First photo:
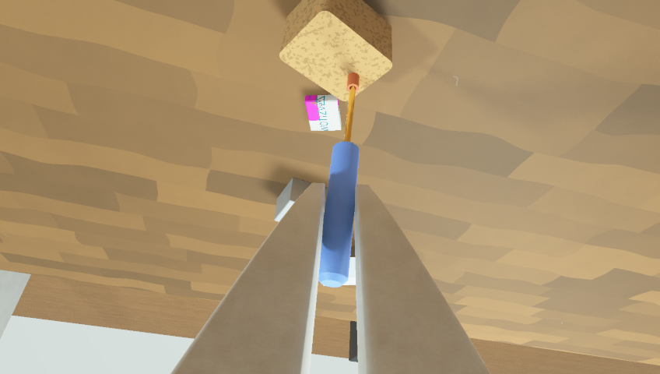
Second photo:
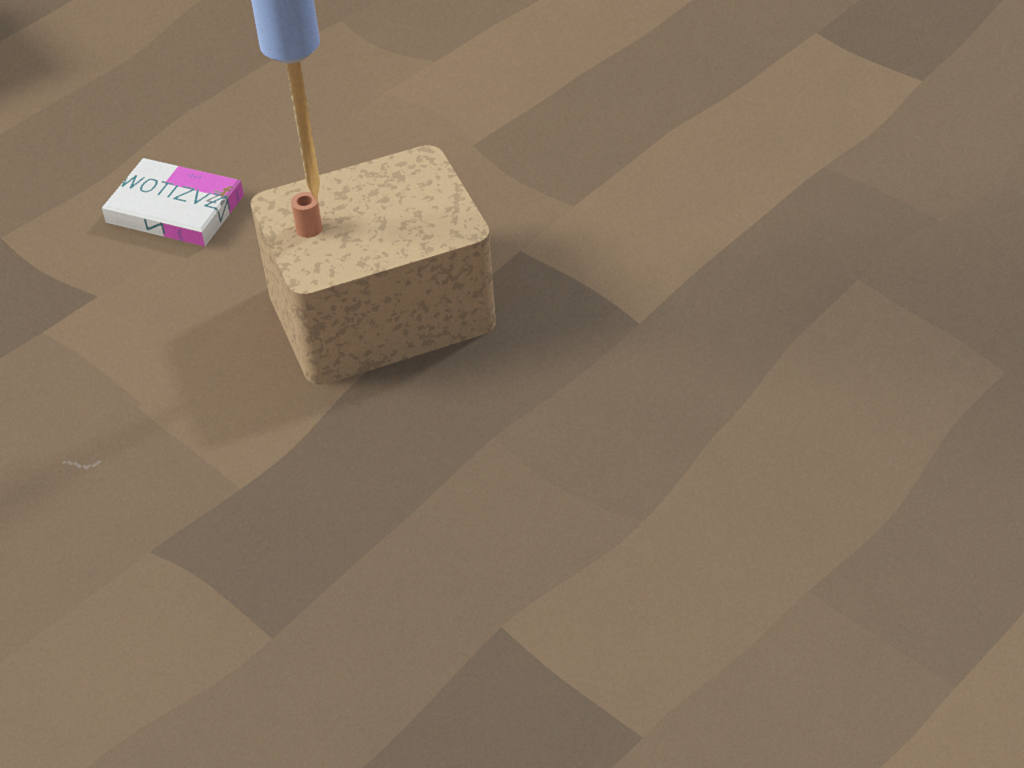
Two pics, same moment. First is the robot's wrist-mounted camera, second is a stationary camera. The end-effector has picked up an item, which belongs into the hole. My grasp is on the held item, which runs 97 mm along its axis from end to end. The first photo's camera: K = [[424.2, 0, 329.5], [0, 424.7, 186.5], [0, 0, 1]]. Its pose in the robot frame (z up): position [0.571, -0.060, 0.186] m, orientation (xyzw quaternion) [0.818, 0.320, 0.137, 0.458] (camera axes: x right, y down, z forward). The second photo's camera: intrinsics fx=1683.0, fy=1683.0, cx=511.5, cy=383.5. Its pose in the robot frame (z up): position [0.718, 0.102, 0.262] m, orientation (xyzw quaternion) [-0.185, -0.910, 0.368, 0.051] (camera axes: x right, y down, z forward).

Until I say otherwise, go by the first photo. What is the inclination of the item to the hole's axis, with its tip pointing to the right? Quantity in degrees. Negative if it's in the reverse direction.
2
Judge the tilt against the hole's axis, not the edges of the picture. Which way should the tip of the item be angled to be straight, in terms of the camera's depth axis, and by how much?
Away from the camera, 2°
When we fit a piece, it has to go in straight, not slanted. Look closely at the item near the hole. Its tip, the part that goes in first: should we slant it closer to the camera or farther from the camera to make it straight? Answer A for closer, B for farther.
B
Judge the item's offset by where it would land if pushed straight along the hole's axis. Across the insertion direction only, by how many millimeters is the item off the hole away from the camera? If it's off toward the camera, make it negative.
-3.2 mm
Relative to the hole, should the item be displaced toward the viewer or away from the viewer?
Away from the viewer
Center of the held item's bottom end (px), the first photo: (353, 85)
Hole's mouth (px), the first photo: (352, 88)
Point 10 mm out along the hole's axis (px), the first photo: (352, 103)
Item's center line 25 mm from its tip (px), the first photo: (348, 126)
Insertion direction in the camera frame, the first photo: [0.07, -0.84, 0.54]
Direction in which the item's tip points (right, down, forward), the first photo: [0.11, -0.85, 0.51]
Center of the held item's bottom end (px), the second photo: (316, 199)
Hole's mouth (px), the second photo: (304, 200)
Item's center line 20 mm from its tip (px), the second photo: (302, 120)
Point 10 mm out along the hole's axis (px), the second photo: (297, 163)
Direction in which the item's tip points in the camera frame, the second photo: [0.05, 0.72, 0.69]
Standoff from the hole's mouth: 1.4 mm
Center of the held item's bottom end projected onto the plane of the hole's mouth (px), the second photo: (317, 205)
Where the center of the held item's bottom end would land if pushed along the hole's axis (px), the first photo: (353, 83)
